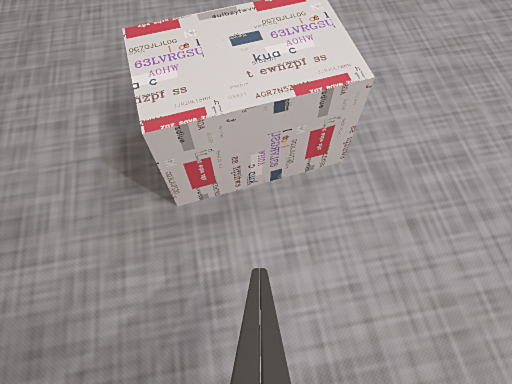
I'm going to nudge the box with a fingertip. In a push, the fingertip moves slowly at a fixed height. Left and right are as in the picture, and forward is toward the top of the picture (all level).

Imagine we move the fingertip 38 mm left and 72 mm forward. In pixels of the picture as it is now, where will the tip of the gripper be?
(173, 111)

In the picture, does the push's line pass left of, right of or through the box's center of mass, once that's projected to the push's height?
Left of it

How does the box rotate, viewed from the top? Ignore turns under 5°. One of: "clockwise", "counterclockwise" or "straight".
clockwise

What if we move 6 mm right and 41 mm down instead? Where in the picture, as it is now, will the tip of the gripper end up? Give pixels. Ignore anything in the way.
(273, 297)

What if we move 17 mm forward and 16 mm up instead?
(259, 210)
